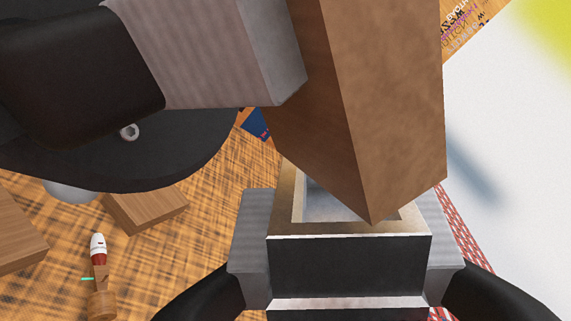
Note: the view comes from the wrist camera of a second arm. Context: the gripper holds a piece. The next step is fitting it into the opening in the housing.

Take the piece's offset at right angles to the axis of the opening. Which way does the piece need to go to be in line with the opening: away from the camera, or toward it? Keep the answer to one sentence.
It needs to go away from the camera.
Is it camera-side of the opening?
Yes.
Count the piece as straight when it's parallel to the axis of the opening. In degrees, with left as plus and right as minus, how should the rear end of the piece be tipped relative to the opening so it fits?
-13°
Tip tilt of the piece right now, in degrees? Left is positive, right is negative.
-13°
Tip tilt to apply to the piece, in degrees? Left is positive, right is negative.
+13°
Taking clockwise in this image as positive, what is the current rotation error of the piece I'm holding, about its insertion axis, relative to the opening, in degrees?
-29°
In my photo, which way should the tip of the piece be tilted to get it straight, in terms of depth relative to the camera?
Toward the camera
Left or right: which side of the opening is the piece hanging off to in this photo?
right
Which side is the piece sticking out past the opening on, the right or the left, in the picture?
right
